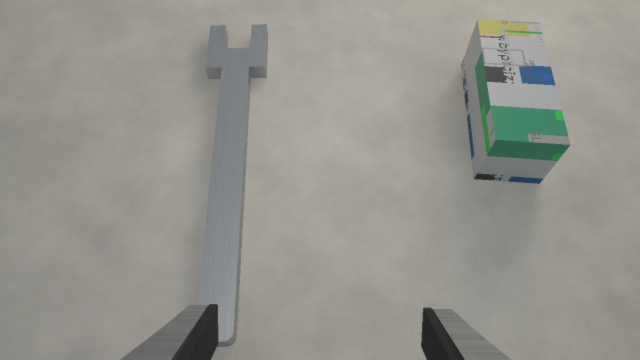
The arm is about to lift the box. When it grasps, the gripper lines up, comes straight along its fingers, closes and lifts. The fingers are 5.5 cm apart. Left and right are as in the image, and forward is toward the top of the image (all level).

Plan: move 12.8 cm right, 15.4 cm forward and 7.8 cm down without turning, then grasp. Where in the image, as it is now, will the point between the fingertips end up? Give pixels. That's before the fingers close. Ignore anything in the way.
(535, 95)

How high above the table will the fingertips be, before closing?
2.8 cm

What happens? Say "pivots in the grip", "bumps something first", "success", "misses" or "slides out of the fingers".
bumps something first
